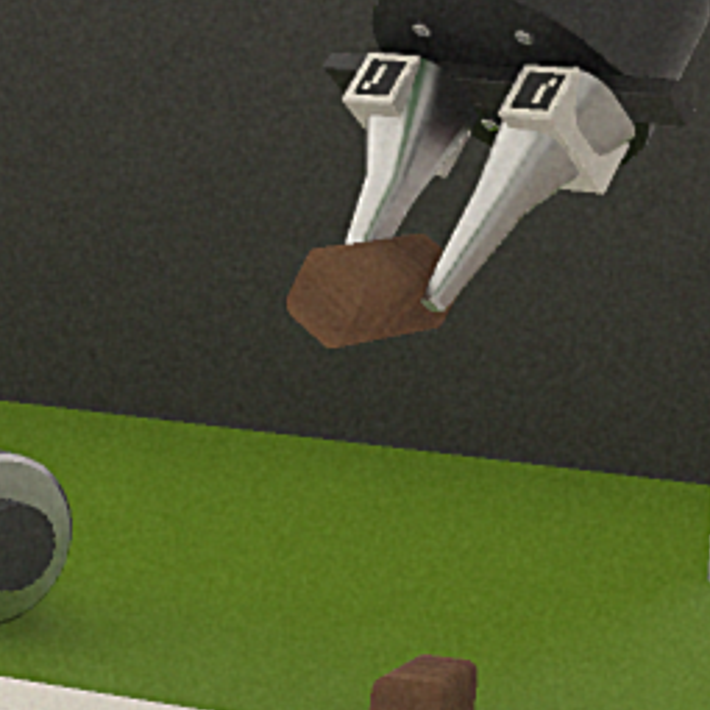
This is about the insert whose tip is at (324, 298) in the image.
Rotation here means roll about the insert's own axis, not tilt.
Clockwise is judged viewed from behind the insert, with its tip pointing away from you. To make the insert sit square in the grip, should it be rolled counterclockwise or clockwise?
clockwise
